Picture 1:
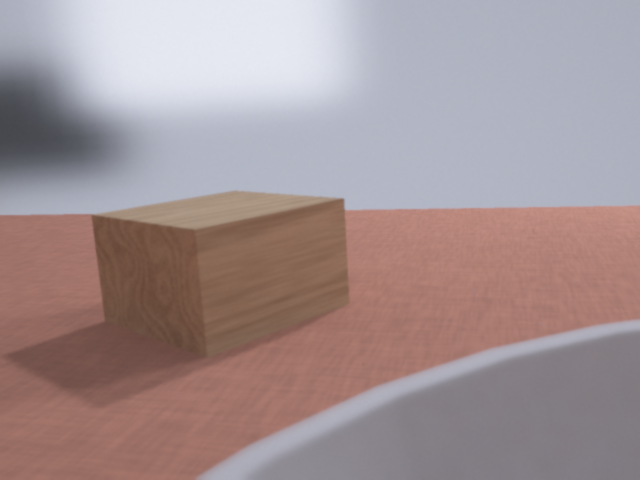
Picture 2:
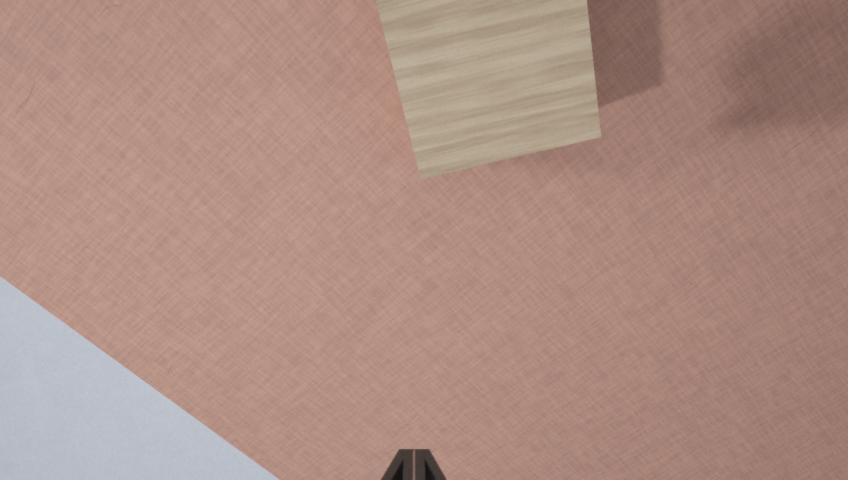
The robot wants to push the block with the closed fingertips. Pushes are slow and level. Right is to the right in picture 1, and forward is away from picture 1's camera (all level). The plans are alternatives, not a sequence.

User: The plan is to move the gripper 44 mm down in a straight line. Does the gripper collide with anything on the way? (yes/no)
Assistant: no

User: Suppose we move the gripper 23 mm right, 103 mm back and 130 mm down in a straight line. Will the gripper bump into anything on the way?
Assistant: Yes

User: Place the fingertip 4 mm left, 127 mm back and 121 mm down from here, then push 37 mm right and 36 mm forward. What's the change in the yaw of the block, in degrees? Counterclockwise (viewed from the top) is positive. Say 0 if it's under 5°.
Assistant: 39
